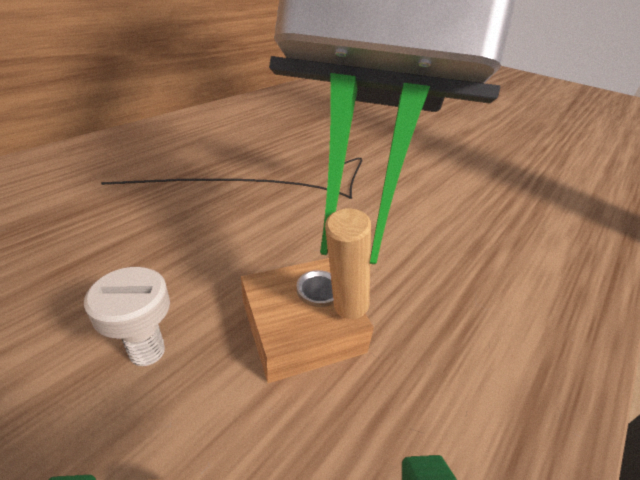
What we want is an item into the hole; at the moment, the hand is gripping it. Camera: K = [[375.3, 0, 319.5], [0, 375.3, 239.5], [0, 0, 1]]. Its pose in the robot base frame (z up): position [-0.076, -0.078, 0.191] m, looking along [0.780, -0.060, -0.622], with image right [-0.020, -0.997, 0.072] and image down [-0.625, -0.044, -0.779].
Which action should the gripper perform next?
Swing the item's rear end 8 deg right and 11 deg farther from the camera, pivoting on its bottom. Move the item 21.0 mm left and 15.5 mm farther from the camera. Then push it straight in.
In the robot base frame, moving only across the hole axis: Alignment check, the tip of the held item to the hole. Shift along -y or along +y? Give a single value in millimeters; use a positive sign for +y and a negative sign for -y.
+18.4
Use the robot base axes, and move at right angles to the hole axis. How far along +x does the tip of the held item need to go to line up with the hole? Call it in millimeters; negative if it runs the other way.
+18.5
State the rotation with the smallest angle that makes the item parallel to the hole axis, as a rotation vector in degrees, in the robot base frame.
[9, 10, 0]
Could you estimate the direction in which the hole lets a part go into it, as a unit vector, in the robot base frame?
[0.00, 0.00, -1.00]
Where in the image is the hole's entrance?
(319, 285)
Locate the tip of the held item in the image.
(351, 304)
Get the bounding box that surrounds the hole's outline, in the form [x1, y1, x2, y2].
[301, 273, 336, 298]
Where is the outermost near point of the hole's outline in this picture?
(317, 298)
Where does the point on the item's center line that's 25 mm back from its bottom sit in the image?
(350, 280)
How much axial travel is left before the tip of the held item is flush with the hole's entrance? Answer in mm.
4.3 mm
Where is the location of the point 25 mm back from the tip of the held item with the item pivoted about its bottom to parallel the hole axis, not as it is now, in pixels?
(357, 273)
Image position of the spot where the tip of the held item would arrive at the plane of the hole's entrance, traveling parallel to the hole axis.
(350, 309)
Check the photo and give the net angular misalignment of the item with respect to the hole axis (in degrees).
14
